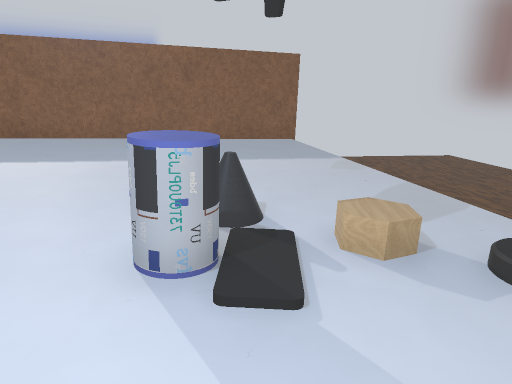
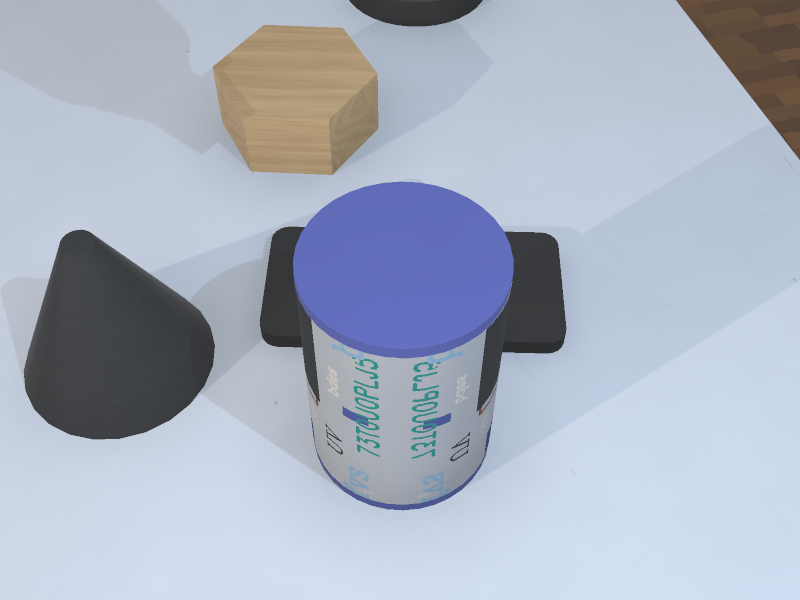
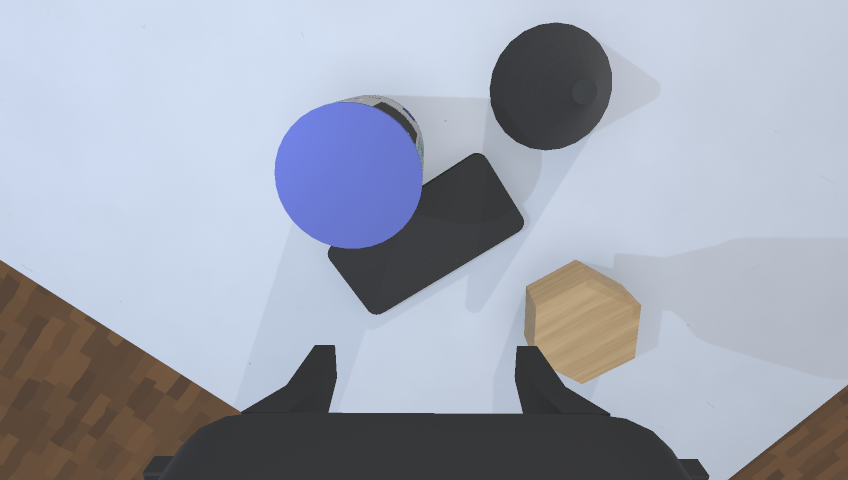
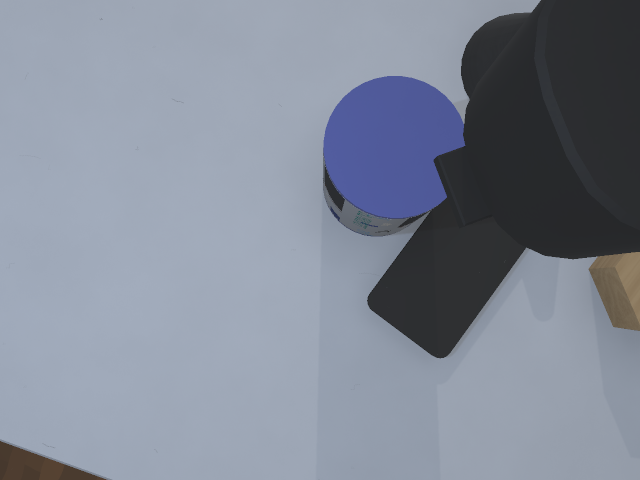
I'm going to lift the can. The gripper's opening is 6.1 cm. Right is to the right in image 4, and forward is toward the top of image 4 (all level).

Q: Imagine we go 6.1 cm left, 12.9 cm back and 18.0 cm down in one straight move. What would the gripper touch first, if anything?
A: Nothing
